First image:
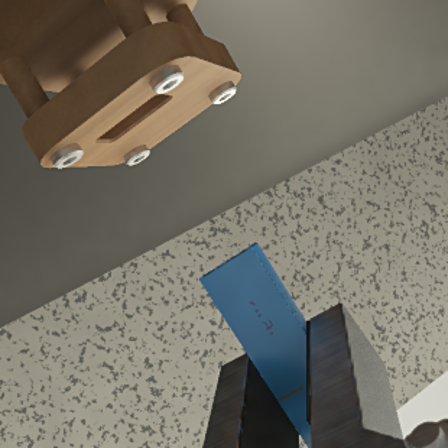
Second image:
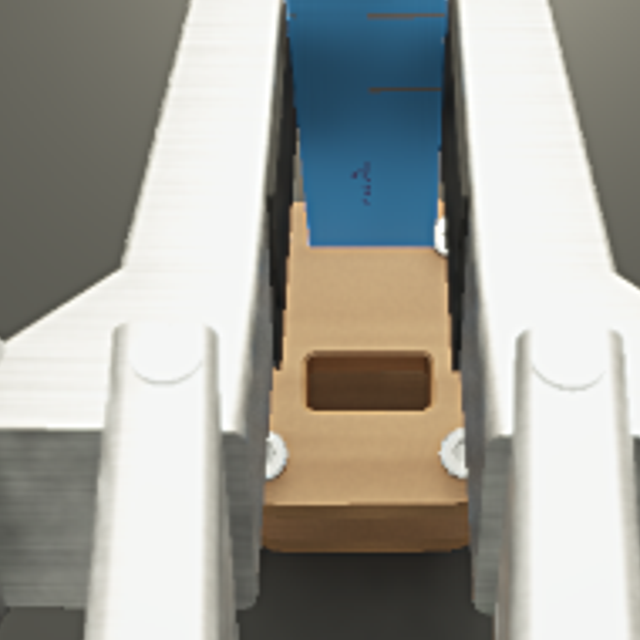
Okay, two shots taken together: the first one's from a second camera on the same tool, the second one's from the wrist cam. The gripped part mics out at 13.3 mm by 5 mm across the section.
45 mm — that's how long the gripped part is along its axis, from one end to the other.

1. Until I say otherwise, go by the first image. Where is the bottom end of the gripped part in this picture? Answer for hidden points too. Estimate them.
(227, 260)

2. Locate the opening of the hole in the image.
(134, 119)

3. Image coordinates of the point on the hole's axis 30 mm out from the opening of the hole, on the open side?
(216, 260)

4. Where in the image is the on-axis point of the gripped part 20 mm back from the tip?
(280, 342)

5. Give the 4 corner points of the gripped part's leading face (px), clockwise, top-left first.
(197, 279), (205, 273), (257, 241), (251, 245)

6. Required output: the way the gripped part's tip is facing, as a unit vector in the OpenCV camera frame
[-0.53, -0.83, -0.19]

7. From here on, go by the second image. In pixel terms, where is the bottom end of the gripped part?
(372, 227)

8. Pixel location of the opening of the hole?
(368, 381)

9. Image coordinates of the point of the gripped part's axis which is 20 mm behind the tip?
(369, 126)

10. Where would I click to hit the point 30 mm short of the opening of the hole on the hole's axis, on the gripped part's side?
(368, 286)

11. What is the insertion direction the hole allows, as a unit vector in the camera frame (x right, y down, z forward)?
[0.02, 0.52, 0.85]

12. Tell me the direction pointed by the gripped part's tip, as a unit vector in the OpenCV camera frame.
[0.04, 0.58, 0.82]

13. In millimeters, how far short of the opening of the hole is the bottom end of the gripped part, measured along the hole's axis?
30.7 mm

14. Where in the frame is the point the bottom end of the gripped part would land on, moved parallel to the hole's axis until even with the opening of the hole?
(371, 331)

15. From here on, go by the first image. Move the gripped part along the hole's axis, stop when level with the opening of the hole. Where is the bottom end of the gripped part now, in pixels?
(147, 122)

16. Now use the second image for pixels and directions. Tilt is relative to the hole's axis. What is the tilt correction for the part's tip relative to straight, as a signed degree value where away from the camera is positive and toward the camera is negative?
+4°

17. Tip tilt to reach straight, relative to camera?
4° away from the camera.

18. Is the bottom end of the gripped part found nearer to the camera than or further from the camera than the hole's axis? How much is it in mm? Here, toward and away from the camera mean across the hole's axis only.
6.4 mm further

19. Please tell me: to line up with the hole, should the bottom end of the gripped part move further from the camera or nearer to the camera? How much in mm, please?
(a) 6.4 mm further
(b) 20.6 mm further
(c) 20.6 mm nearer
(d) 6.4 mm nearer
d

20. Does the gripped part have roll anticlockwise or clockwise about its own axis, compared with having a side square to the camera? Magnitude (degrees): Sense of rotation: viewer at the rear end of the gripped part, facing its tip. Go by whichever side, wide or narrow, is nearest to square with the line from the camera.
2° clockwise

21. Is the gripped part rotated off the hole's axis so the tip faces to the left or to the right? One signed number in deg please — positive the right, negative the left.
1

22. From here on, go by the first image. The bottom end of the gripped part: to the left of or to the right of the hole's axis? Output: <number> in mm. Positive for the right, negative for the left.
1.9

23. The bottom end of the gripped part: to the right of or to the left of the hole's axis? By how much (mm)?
1.9 mm right

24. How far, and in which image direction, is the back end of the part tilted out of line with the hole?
2° to the right

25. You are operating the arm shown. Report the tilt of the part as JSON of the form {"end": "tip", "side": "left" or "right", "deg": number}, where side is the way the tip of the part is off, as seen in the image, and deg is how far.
{"end": "tip", "side": "left", "deg": 2}
